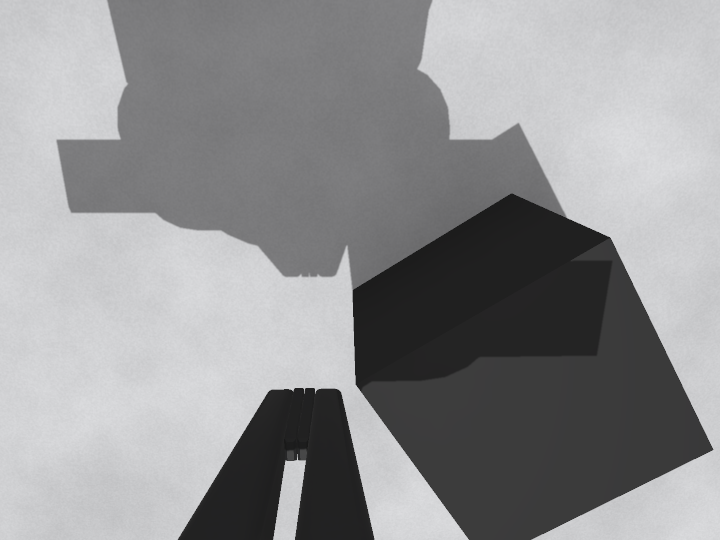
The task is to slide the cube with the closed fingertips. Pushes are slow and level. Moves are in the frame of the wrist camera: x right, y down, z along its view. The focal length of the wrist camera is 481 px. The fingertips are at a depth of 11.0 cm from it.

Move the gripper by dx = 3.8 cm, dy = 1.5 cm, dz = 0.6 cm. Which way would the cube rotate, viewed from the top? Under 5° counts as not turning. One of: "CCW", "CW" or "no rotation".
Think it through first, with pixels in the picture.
The push goes from (304, 396) to (463, 451).
In the picture, it goes mostly right.
The center of mass is at (500, 355). Projected to the push's height, it's at (525, 394).
The push's line passes below the center of mass.
Pushing right, below the center of mass, turns it counterclockwise.
Answer: CCW
